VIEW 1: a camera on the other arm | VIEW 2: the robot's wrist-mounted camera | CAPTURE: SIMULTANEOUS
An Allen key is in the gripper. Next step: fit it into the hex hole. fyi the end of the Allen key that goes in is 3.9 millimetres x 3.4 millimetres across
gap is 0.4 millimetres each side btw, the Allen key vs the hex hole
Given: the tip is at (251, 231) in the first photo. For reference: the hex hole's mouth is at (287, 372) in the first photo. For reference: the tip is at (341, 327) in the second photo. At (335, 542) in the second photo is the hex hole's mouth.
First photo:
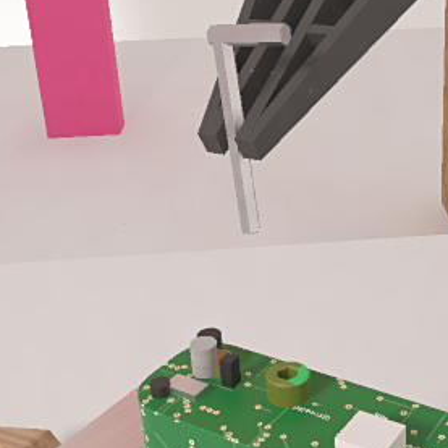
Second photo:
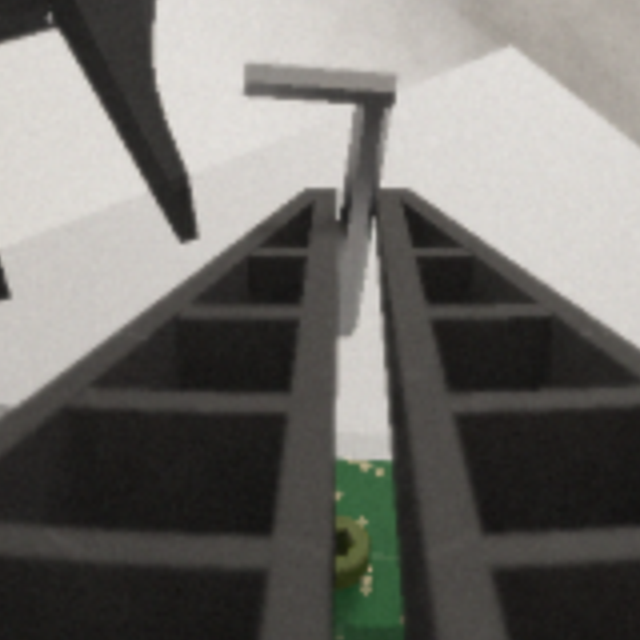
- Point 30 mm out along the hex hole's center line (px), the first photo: (280, 249)
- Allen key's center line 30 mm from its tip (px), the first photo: (228, 79)
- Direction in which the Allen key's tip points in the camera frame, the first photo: [0.10, 0.93, 0.34]
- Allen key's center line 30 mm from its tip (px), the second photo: (367, 146)
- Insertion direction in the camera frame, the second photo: [0.00, 0.82, 0.57]
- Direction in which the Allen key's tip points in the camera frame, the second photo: [-0.09, 0.81, 0.57]
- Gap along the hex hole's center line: 38 mm
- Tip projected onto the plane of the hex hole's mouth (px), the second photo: (341, 490)
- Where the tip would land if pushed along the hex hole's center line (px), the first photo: (263, 393)
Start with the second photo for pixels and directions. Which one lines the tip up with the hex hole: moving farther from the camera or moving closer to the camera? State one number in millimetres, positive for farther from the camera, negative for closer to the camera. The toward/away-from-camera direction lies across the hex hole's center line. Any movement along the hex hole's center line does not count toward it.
-9
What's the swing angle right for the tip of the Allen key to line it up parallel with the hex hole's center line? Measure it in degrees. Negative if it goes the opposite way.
5
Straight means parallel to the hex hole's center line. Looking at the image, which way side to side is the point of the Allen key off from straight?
Left
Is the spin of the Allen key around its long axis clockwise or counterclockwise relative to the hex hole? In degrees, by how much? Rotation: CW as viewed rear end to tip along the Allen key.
Can't tell exactly from this view: somewhere between 22 deg clockwise and 7 deg counterclockwise. I'd look again from closer, or from another side.
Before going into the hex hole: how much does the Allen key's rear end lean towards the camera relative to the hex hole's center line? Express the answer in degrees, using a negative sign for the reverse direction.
1
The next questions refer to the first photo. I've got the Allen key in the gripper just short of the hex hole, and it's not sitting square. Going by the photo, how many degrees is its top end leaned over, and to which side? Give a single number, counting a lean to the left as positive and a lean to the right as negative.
4°
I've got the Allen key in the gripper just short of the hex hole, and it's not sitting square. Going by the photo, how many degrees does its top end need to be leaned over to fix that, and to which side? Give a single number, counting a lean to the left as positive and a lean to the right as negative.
-4°
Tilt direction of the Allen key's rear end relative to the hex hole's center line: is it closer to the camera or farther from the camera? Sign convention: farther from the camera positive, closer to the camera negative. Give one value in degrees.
3
